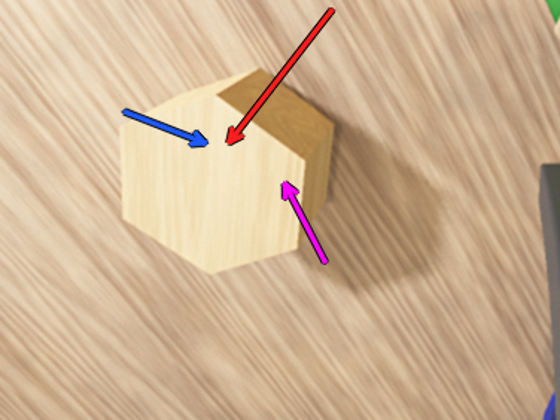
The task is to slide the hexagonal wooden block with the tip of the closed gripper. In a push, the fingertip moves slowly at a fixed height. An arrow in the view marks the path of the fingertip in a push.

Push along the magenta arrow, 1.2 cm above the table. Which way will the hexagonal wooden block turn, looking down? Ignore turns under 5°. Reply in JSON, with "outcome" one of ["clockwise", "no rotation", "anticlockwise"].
{"outcome": "anticlockwise"}

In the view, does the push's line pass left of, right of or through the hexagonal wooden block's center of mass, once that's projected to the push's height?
Right of it

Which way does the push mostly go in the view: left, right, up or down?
up

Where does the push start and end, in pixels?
From (324, 261) to (285, 184)
